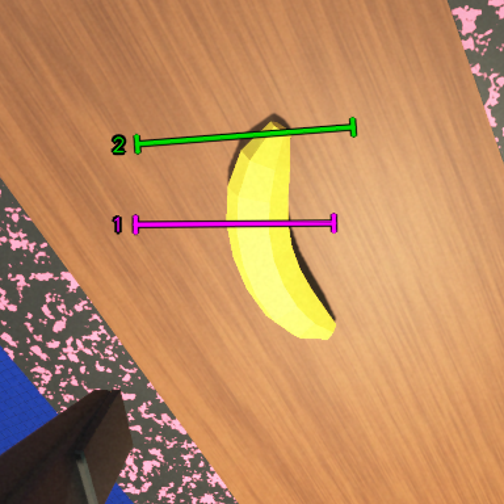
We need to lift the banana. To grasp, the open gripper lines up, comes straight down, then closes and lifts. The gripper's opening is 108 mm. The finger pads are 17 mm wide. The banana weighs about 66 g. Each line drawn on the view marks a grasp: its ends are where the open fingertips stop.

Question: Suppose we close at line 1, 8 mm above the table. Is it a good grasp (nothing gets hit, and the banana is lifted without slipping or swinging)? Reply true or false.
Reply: true
